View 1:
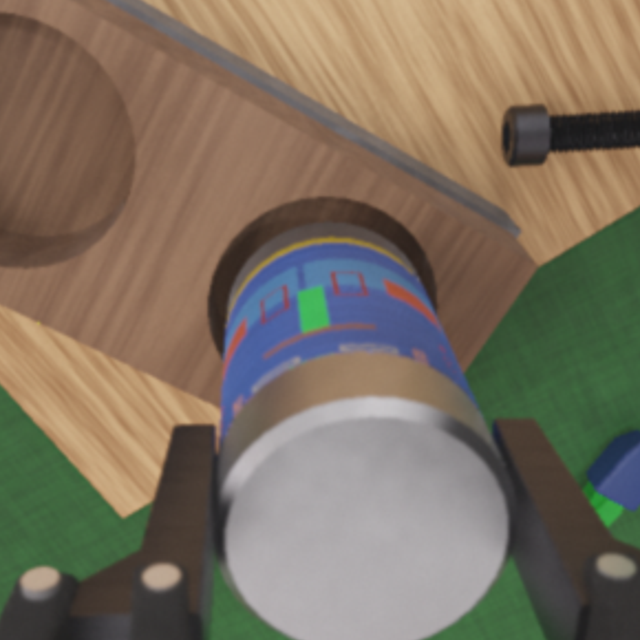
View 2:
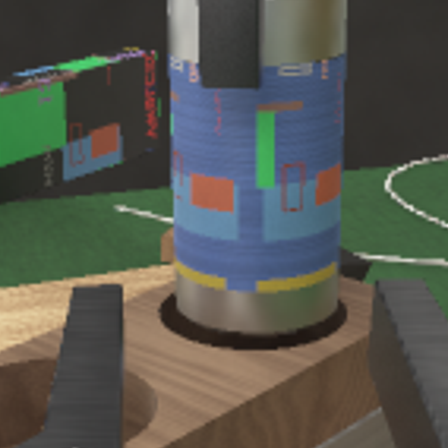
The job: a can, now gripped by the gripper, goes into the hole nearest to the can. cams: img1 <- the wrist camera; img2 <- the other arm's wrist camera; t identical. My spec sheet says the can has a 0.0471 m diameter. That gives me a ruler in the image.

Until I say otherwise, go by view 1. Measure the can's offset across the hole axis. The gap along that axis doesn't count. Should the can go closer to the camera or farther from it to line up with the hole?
Closer

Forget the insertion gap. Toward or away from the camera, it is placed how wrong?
Too far away from the camera
